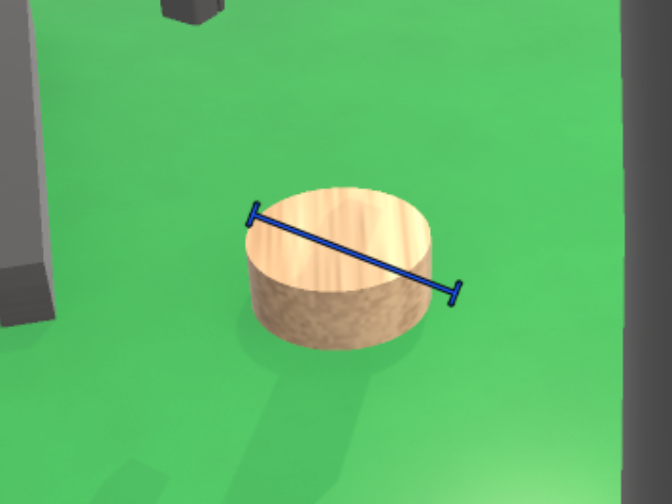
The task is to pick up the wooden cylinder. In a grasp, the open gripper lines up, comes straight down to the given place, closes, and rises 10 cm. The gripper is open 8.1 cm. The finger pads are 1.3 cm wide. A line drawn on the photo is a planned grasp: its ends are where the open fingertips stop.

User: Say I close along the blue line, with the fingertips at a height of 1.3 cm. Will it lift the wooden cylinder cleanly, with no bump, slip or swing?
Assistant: Yes.
